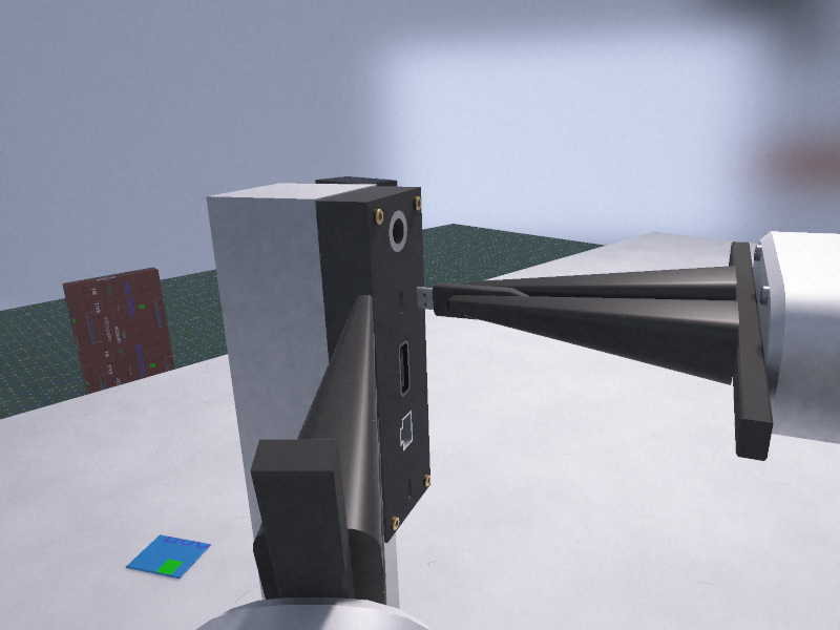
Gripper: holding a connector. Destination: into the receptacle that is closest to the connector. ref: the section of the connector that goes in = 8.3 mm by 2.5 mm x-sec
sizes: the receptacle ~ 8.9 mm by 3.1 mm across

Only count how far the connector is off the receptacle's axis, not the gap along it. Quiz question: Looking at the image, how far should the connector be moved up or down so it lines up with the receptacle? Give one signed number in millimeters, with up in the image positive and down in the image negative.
-2 mm
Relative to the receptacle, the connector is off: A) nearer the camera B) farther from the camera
A
